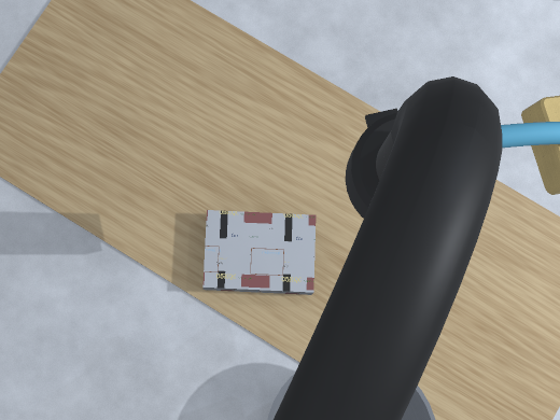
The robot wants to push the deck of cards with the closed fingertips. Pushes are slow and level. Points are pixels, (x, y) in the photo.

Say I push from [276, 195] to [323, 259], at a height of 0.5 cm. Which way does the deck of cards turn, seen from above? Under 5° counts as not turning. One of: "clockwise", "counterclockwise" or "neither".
clockwise

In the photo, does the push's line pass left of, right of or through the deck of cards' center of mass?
Right of it

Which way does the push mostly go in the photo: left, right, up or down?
down
